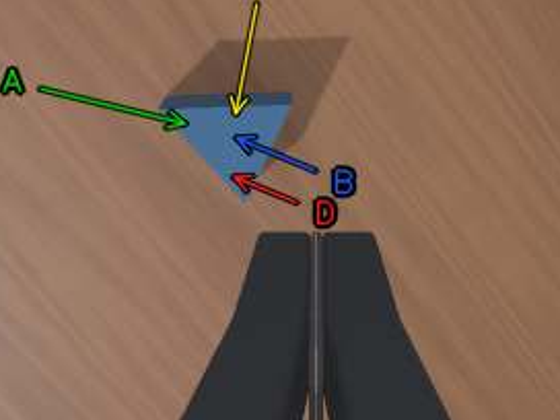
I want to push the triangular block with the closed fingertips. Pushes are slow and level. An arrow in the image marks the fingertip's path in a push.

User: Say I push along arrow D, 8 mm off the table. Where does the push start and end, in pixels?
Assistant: From (296, 202) to (234, 177)

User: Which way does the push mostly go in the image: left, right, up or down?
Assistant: left

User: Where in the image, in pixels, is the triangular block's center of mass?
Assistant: (233, 132)

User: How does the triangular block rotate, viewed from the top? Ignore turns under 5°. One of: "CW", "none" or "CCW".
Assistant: CW
